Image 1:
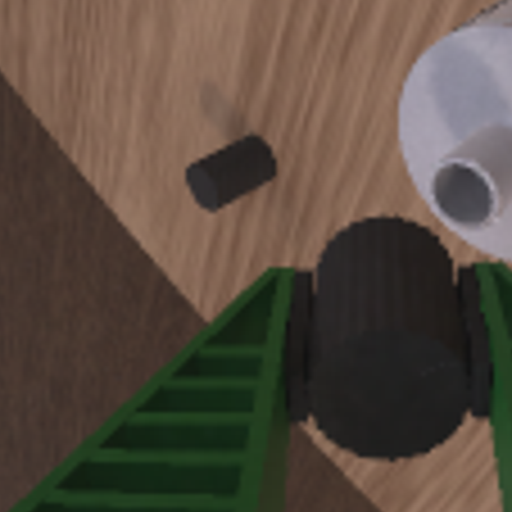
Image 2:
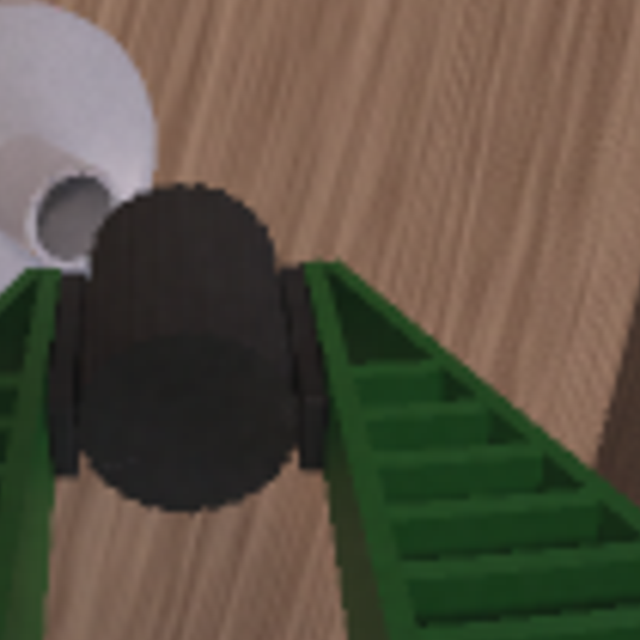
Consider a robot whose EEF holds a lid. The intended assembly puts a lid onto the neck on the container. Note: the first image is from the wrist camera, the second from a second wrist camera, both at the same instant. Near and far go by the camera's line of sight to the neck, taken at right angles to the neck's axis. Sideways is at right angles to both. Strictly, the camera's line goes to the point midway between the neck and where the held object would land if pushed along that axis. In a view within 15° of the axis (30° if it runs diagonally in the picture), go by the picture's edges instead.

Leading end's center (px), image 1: (385, 277)
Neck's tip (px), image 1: (462, 194)
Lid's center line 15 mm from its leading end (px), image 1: (387, 340)
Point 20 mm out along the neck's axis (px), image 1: (388, 262)
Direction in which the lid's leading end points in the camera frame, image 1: [-0.04, -0.31, 0.95]
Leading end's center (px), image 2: (182, 266)
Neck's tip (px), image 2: (75, 218)
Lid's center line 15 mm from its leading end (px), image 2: (185, 350)
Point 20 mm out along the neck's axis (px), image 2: (178, 284)
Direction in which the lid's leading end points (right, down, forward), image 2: [-0.04, -0.31, 0.95]
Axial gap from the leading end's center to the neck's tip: 20.6 mm
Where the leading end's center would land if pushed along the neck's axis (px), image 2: (75, 200)
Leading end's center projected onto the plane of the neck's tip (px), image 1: (461, 206)
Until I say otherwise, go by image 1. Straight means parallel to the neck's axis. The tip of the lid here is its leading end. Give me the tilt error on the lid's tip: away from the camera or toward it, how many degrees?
Away from the camera, 25°
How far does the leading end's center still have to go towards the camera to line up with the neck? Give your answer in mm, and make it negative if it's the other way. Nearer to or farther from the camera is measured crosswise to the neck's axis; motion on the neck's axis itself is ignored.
1.7
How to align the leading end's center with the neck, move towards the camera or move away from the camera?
Towards
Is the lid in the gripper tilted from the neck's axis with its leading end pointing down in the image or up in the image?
Up
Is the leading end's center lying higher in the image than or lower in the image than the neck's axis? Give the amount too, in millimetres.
1.2 mm lower
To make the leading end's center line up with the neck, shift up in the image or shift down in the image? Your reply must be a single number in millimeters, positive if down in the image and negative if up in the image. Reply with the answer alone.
-1.2
